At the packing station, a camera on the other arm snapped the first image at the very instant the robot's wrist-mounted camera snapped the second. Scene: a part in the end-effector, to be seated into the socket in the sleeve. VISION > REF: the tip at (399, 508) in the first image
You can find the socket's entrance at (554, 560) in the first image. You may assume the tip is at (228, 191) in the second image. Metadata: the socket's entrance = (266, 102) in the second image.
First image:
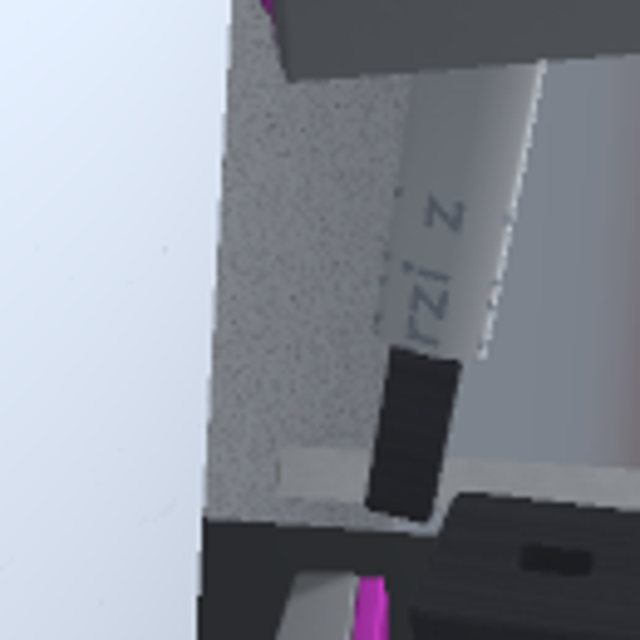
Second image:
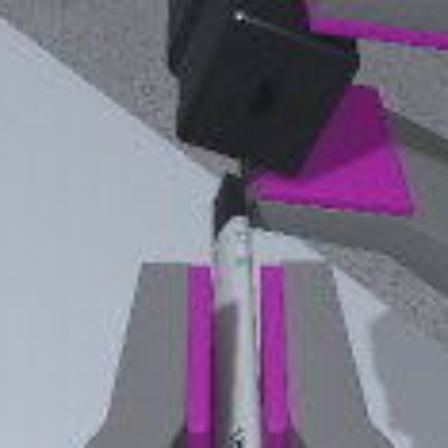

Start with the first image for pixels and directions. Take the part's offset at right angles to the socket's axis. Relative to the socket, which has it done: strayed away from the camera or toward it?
away
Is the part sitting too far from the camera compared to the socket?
Yes
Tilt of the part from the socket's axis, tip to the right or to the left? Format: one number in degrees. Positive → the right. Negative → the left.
-11
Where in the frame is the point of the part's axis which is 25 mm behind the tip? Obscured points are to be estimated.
(463, 154)
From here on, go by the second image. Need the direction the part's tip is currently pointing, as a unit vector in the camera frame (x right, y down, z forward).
[-0.01, -0.57, 0.82]
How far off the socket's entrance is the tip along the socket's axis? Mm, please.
2.8 mm
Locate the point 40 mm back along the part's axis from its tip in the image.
(236, 400)
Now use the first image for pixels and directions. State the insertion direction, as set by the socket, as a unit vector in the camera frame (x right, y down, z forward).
[-0.02, 0.77, 0.64]
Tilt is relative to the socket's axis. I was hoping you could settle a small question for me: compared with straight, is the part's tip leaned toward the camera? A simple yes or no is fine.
Yes
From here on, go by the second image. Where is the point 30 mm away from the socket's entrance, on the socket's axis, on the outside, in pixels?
(276, 287)
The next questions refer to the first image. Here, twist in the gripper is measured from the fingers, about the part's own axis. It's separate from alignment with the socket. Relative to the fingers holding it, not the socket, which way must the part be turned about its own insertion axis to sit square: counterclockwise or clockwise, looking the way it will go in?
Counterclockwise
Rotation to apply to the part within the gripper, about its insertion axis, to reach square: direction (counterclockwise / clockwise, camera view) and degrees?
counterclockwise, 21°
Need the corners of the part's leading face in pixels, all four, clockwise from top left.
(369, 491), (435, 507), (429, 526), (362, 509)
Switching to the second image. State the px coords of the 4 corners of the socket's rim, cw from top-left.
(263, 78), (289, 87), (269, 125), (243, 116)
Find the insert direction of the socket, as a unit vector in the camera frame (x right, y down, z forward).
[-0.01, -0.71, 0.70]
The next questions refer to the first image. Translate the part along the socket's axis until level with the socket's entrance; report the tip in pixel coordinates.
(400, 542)
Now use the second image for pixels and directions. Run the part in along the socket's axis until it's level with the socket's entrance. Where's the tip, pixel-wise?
(228, 176)
